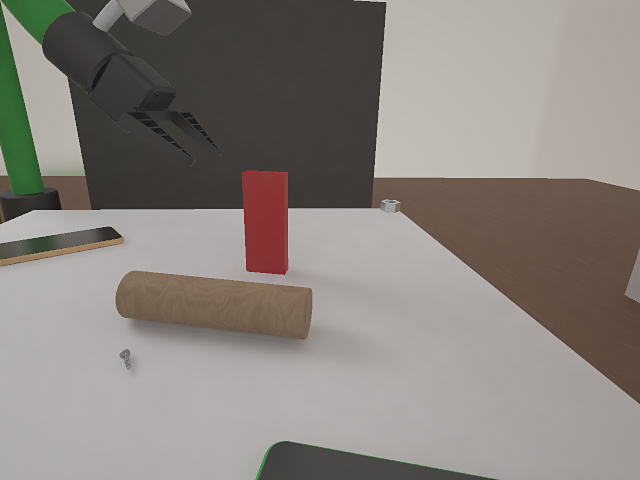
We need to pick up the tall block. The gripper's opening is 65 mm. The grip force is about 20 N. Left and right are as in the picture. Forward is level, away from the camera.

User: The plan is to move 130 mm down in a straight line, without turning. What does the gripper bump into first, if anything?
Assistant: The table
